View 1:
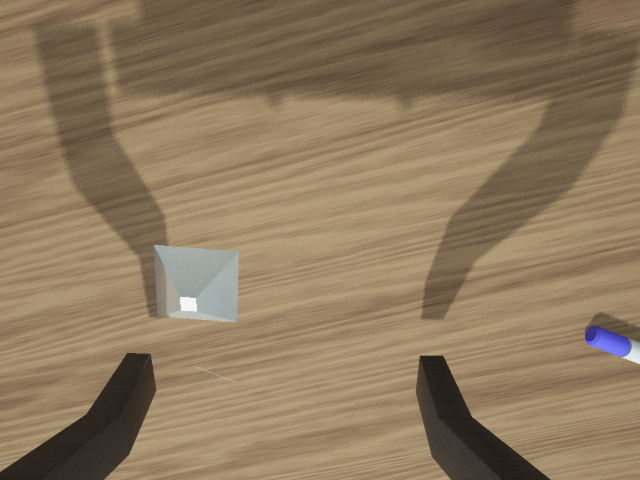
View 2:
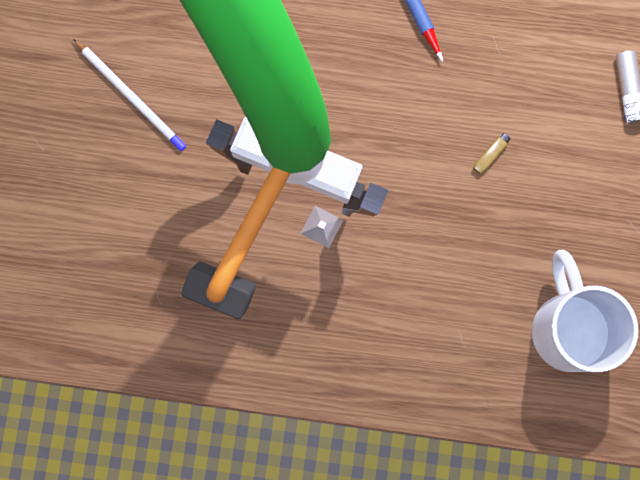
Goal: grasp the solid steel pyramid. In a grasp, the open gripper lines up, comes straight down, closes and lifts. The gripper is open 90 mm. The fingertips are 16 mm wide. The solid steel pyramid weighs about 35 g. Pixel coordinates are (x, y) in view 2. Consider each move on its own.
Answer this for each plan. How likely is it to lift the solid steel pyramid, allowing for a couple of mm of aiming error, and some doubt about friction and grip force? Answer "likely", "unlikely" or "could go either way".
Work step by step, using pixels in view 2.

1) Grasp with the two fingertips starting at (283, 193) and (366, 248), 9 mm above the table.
Way in: clear.
The fingers overlap it by 4 mm from their tips.
They meet a corner or a slope.
That's too steep for friction to hold.
Answer: unlikely

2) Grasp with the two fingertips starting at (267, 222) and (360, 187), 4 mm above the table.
Way in: clear.
The fingers overlap it by 2 mm from their tips.
They meet a corner or a slope.
That's too steep for friction to hold.
Answer: unlikely
